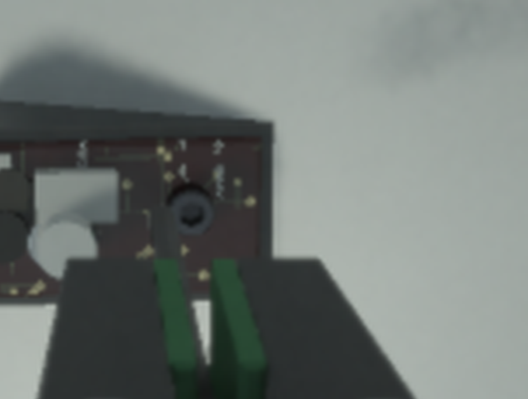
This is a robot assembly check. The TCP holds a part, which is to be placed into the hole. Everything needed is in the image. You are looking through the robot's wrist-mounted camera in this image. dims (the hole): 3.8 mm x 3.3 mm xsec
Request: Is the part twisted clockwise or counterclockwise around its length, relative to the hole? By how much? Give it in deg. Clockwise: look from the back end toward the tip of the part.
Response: Hard to tell from this view: somewhere between 29° clockwise and 4° counterclockwise. A closer look or another angle would help.
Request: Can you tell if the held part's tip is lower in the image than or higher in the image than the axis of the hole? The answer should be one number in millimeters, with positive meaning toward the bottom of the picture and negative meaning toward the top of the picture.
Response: -5.6
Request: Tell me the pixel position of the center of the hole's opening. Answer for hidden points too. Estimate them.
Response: [191, 214]
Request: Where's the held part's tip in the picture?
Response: [160, 216]
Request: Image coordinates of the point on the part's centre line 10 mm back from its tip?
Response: [164, 238]
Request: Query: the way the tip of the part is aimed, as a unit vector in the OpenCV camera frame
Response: [0.00, -0.28, 0.96]
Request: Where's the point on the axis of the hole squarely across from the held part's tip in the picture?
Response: [203, 261]
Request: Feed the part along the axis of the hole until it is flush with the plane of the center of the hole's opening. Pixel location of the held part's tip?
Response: [152, 173]
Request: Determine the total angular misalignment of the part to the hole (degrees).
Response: 0
